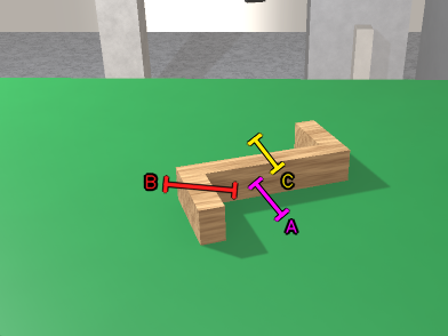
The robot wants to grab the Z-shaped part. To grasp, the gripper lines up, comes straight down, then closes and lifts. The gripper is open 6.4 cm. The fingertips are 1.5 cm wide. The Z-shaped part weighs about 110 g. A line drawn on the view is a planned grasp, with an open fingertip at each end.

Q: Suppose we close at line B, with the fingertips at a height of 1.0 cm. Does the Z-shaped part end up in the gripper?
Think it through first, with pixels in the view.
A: Open fingertips: (165, 184) and (234, 190)
Way in: a finger hits the Z-shaped part at (236, 165).
Answer: No
